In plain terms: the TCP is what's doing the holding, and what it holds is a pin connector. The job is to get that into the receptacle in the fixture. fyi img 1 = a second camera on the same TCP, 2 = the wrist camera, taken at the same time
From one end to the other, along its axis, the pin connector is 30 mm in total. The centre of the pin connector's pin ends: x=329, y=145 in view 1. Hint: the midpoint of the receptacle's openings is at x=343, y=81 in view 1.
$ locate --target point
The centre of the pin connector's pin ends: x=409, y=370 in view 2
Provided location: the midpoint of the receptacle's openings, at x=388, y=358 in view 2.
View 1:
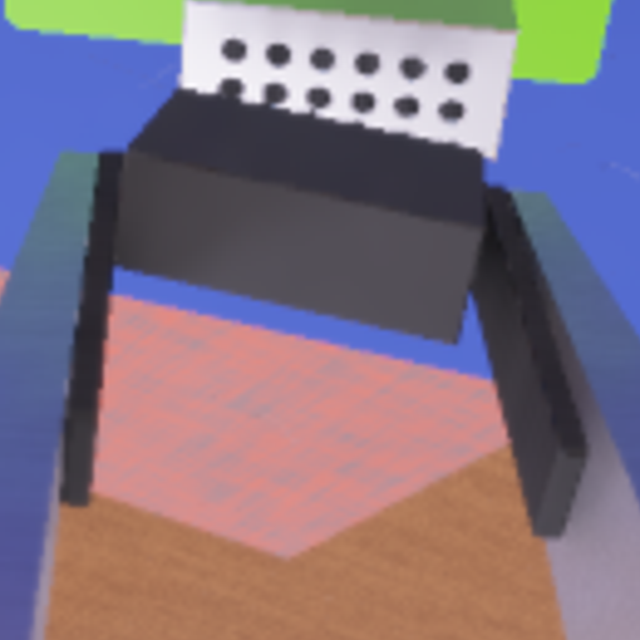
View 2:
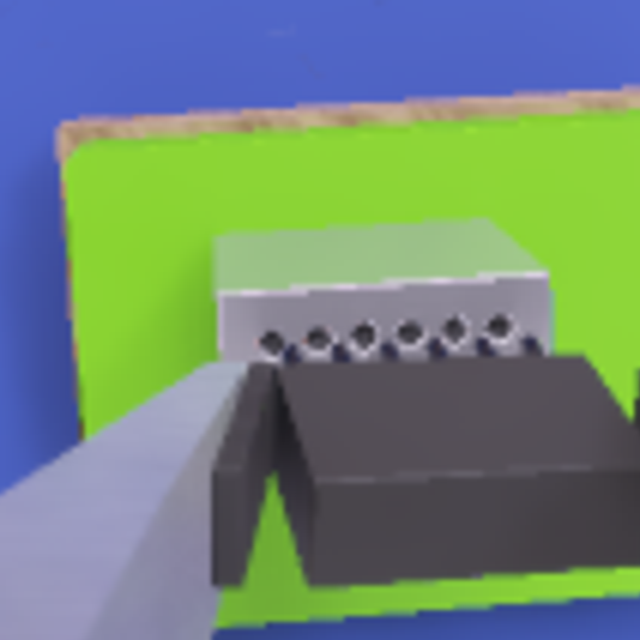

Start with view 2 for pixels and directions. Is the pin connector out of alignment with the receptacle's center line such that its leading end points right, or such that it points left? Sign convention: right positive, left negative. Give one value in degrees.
-6
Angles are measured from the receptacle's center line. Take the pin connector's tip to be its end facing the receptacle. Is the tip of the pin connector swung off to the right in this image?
No.
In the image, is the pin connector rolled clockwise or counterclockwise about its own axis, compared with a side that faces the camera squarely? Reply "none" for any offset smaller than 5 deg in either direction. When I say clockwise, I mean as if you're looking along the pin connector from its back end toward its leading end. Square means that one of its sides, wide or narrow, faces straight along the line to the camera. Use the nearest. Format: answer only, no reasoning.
Clockwise
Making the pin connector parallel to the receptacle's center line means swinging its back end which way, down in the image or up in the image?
Up
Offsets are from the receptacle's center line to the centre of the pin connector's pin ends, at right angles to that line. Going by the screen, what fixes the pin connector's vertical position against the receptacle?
Bring it lower
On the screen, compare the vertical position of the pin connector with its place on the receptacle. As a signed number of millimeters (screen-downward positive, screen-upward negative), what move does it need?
+1.4 mm
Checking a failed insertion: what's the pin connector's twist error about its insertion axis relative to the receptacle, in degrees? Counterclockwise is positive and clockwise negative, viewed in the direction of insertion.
-4°
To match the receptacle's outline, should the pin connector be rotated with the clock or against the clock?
against
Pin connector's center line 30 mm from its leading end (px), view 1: x=290, y=247
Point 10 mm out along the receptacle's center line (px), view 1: x=340, y=127
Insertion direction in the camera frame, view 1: [0.09, -0.47, 0.88]
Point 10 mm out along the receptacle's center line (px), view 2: x=398, y=379
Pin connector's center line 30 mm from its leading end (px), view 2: x=486, y=526
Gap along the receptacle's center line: 11.7 mm
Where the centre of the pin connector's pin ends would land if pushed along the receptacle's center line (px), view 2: x=396, y=345
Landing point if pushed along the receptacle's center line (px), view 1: x=333, y=90
